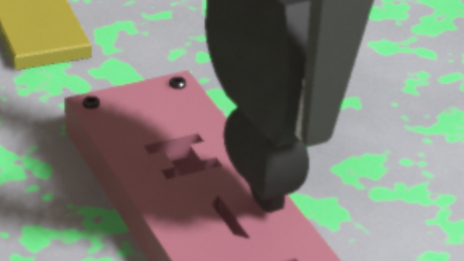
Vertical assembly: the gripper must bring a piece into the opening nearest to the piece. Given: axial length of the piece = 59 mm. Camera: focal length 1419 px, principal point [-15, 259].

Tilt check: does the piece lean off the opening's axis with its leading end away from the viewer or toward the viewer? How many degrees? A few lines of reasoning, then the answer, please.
If it were straight, the piece would be seen about 52° from end-on
It's seen about 57° from end-on
Its top leans 57 - 52 = 5° away from the viewer, so its leading end points toward the viewer
=> 5° toward

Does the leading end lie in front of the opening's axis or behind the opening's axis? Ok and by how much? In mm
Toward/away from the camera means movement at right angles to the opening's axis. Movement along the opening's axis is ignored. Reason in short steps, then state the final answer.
Leading end at [262, 206], opening at [228, 218]
Gap along the axis ≈ 0.5 mm
Pushed straight in, it lands at [261, 207]
Its miss has a component of 13.0 px away from the viewer
Scale that way ≈ 2.61 px/mm
Offset = 13.0 / 2.61 = 5.0 mm
=> 5.0 mm behind
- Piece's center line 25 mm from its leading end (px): [267, 115]
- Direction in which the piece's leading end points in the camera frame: [0.06, 0.81, 0.58]
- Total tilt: 5°
